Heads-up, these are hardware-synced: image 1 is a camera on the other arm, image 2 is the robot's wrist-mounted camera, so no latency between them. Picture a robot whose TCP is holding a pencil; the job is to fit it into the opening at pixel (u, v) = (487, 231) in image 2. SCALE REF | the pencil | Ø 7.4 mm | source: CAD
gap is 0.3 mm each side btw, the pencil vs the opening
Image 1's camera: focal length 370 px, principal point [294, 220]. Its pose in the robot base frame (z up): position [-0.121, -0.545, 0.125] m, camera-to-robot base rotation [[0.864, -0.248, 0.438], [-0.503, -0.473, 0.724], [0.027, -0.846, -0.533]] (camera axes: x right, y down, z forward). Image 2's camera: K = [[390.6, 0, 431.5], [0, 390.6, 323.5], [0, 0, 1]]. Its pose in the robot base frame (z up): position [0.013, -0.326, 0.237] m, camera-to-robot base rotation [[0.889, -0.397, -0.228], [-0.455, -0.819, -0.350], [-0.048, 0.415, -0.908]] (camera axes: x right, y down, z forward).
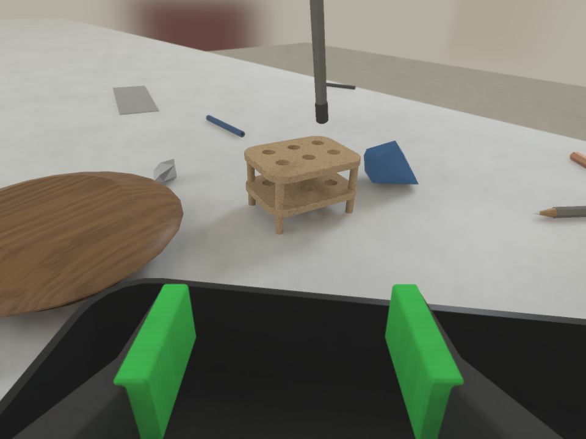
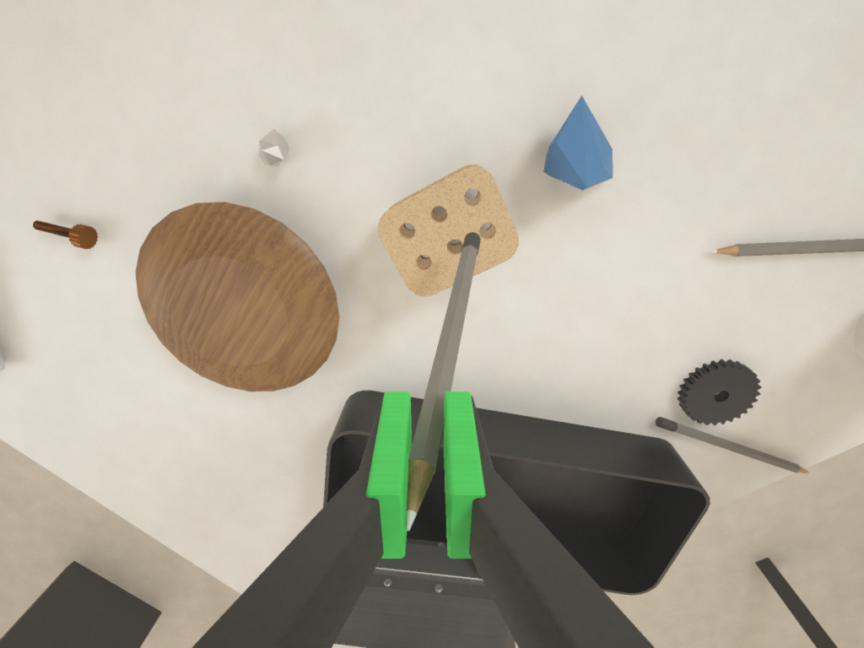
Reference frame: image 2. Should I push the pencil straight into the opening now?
Not yet. Swing the pencil's back end 8° right and 14° up in the image, pivoting on its leading end. Move the pencil 8.3 mm right. Then push it straight in.
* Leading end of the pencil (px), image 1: [322, 121]
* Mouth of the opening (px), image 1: [333, 152]
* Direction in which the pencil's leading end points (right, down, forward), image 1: [0.10, 0.68, 0.73]
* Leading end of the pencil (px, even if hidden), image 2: [472, 238]
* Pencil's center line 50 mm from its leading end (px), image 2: [458, 301]
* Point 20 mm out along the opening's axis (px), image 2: [491, 239]
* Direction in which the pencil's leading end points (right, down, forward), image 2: [0.18, -0.62, 0.76]
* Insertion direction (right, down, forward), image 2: [0.05, -0.42, 0.91]
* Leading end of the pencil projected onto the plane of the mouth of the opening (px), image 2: [471, 230]
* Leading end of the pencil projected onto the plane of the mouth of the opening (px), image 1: [320, 151]

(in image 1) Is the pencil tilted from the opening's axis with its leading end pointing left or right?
Right

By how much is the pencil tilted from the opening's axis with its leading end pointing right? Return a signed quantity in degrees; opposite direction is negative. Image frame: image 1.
5
